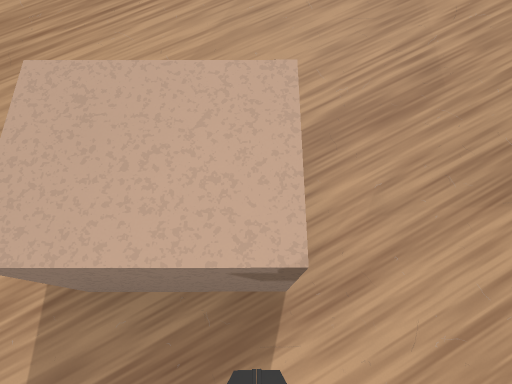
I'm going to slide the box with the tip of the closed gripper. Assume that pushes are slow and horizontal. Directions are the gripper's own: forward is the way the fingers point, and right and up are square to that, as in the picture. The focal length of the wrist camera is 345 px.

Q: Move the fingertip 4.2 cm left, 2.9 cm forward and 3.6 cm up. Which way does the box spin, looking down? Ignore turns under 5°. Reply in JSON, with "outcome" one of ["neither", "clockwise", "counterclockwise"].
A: {"outcome": "clockwise"}
